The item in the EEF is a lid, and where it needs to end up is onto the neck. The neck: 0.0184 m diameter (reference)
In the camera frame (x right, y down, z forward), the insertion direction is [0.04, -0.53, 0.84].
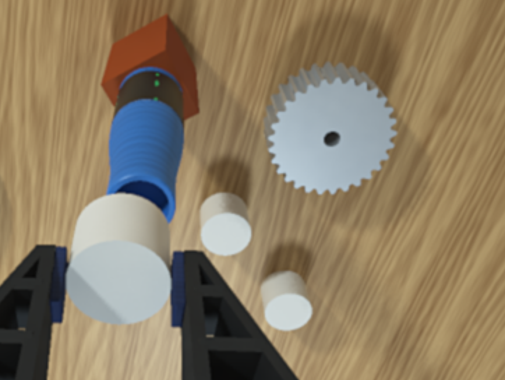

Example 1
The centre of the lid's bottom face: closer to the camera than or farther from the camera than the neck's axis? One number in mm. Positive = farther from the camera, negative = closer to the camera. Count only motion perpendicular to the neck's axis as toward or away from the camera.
0
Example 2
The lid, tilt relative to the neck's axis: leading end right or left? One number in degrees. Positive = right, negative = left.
-1
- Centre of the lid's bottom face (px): (122, 234)
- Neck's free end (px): (140, 206)
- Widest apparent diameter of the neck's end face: 71 px
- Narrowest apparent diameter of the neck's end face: 61 px
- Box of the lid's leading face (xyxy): [75, 193, 169, 272]
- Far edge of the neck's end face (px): (136, 236)
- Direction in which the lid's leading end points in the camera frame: [0.02, -0.55, 0.83]
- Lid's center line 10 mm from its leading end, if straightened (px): (119, 257)
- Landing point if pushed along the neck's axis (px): (126, 204)
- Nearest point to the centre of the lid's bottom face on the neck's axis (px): (137, 236)
